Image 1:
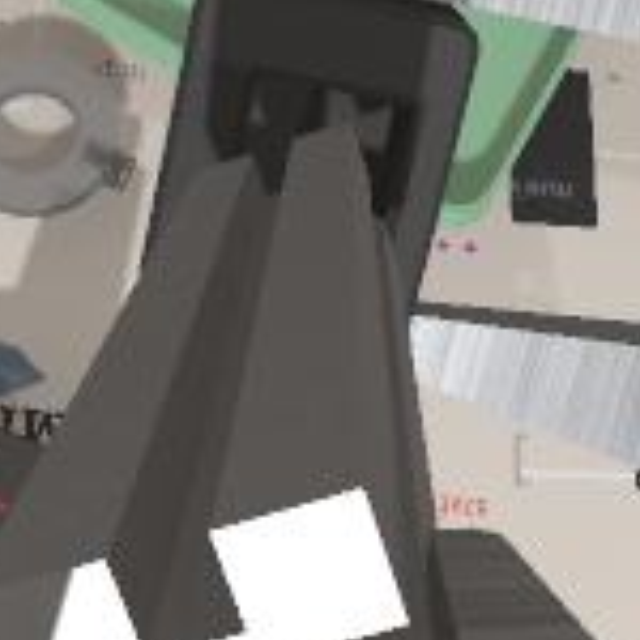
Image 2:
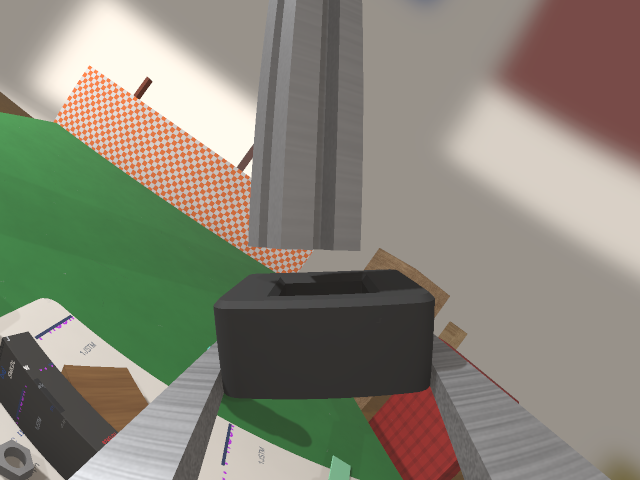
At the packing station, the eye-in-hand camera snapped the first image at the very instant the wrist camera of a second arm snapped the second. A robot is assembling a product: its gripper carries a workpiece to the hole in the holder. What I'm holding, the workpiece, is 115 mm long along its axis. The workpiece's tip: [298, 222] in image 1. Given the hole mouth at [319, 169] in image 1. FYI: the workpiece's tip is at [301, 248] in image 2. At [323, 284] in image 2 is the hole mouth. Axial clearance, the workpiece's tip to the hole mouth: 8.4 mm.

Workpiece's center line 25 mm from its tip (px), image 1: [291, 271]
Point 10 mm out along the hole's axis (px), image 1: [323, 190]
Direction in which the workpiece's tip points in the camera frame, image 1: [0.11, -0.15, 0.98]
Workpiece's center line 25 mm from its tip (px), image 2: [305, 146]
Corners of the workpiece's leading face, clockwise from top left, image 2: [248, 246], [316, 248], [360, 250], [280, 249]
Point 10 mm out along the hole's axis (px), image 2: [322, 241]
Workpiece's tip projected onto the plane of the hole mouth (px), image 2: [302, 283]
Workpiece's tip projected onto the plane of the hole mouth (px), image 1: [296, 203]
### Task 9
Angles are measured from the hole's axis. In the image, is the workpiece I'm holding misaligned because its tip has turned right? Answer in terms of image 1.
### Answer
Yes
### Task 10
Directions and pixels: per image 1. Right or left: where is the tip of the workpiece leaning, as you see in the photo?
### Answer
right
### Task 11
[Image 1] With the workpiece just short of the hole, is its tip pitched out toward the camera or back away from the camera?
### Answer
Back away from the camera
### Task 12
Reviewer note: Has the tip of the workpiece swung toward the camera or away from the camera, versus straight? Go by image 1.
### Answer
The tip has swung 5° away from the camera.
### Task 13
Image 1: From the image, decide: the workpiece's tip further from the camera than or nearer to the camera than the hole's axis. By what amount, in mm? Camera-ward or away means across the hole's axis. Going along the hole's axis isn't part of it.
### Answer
4 mm further
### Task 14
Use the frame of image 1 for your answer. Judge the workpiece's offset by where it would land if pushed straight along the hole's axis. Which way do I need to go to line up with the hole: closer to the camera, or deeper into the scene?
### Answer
Closer to the camera.
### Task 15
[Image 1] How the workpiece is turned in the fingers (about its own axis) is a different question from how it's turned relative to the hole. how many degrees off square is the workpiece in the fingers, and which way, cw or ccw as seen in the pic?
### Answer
19° ccw
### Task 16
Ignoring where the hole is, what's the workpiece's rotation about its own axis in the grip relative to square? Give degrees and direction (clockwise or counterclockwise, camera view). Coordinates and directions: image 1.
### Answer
19° counterclockwise
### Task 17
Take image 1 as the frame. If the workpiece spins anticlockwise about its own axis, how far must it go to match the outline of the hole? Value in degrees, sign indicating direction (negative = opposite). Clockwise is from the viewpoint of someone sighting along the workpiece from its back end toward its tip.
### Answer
-31
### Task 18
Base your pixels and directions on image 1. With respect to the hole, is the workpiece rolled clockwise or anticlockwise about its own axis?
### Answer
Anticlockwise
